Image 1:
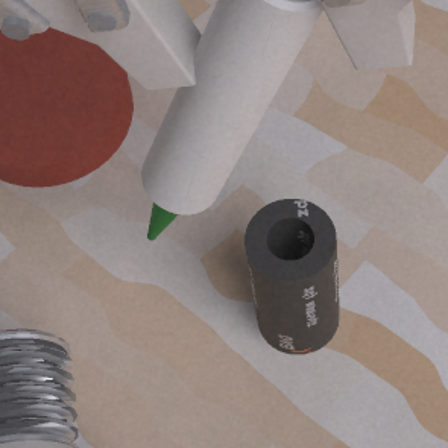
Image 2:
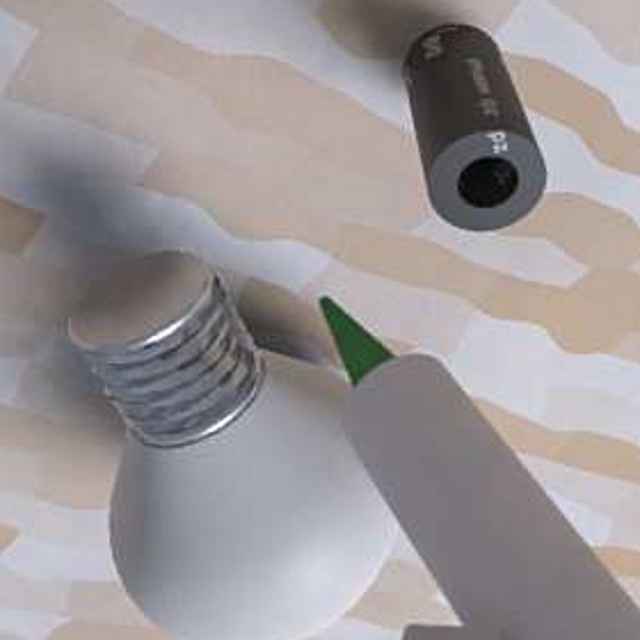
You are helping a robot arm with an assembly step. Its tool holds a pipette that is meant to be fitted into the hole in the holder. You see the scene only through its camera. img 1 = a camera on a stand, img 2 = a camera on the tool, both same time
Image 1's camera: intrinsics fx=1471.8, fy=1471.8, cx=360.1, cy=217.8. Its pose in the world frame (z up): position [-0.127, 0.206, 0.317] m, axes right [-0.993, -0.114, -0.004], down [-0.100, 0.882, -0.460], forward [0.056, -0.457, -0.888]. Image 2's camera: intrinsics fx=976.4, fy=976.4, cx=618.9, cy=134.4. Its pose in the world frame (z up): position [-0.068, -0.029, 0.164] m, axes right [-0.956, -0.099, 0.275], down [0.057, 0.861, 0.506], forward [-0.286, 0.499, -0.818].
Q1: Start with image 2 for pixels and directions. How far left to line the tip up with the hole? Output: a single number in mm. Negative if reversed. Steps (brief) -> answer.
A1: Tip at [324, 300], hole at [488, 182]
Gap along the axis ≈ 14.5 mm
Pushed straight in, it lands at [321, 244]
Its miss has a component of 174.3 px left
Scale that way ≈ 6.12 px/mm
Offset = 174.3 / 6.12 = 28.5 mm
Answer: -28.5

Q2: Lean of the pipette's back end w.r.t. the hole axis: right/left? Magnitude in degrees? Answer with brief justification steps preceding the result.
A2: Tip at [324, 300]
50 mm back along its center line: [483, 524]
If it were straight, that would be at [336, 588]
The difference has a component of 155.0 px right
At about 9.03 px/mm, that's 155.0 / 9.03 = 17.2 mm
Its back end leans asin(17.2 / 50) = 20° that way, so its tip points left
Answer: Right, 20°

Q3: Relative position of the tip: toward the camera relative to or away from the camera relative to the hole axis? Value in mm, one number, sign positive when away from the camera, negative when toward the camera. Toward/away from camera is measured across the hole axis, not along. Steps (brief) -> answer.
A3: Image 2: tip at [324, 300], hole at [488, 182]
Image 1: tip at [151, 237], hole at [290, 239]
Let g be the gap along the axis, d the offset away from image 2's camera, and s the offset to the right in image 2
s ≈ -28.5 mm
In image 2 it looks 10.1 mm out along the axis: 0.57 g + 0.81 d + 0.12 s = 10.1
In image 1 it looks 3.4 mm out along the axis: 0.45 g - 0.89 d - 0.09 s = 3.4
Solving: g = 14.6 mm, d = 6.4 mm
Answer: 6.4

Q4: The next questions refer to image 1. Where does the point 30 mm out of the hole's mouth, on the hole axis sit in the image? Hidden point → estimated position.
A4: [283, 172]

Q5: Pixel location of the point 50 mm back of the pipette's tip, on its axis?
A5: [212, 117]

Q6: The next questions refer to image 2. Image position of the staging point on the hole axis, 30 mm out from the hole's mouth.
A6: [522, 296]

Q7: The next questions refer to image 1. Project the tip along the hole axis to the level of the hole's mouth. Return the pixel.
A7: [159, 266]
